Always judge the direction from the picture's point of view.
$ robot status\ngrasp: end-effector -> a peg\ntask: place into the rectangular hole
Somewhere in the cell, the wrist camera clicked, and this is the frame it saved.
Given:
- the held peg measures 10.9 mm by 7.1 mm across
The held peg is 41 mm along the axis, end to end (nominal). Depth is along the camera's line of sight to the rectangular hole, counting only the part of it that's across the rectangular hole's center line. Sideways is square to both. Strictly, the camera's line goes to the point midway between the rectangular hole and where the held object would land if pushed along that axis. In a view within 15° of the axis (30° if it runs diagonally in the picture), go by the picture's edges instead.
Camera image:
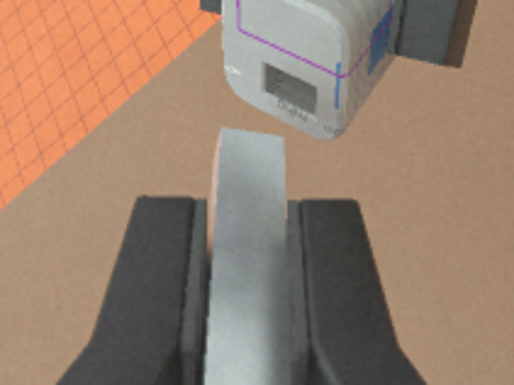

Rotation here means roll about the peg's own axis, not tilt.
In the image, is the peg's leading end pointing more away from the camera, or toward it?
away
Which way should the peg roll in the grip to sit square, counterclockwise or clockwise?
counterclockwise
